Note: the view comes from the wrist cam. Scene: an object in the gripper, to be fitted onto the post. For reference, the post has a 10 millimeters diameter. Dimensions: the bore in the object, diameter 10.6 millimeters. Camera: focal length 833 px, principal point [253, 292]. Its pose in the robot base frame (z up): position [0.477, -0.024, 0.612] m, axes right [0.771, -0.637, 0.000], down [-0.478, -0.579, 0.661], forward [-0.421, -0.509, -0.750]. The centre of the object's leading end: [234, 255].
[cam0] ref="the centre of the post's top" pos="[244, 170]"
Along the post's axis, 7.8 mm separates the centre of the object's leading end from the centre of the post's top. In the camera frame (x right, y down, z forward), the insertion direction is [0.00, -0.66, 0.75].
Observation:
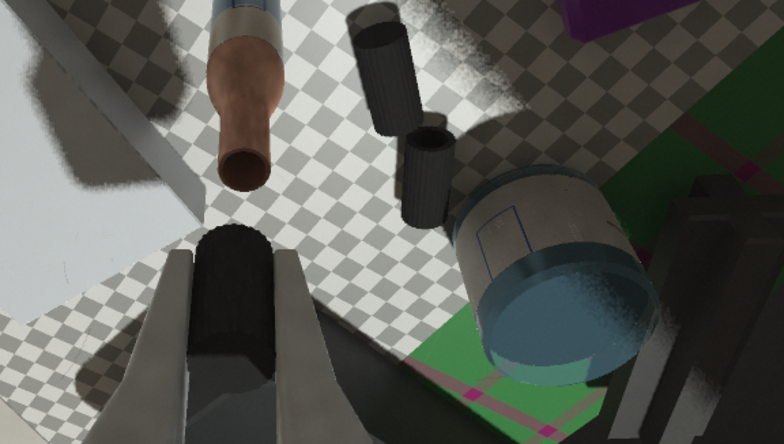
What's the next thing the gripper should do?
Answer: Move the object 1.5 mm right and 14.0 mm to the near side. Then slide it straight on.

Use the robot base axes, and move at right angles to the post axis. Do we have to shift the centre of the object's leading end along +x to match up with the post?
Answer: Yes

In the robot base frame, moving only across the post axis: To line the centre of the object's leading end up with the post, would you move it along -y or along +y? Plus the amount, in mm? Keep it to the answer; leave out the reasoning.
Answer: 9.6 mm +y

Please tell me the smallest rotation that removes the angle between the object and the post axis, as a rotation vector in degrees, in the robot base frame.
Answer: [0, 0, 0]

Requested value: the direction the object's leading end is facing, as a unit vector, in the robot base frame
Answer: [-0.01, -0.01, -1.00]

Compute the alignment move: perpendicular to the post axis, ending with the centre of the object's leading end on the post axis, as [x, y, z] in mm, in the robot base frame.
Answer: [10.4, 9.6, 0.0]

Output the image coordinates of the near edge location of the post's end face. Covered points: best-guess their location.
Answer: [244, 147]

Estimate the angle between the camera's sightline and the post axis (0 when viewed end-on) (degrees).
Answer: 33

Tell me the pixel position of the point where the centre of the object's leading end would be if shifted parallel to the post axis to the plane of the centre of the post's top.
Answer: [235, 230]

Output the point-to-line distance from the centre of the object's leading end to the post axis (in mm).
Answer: 14.1
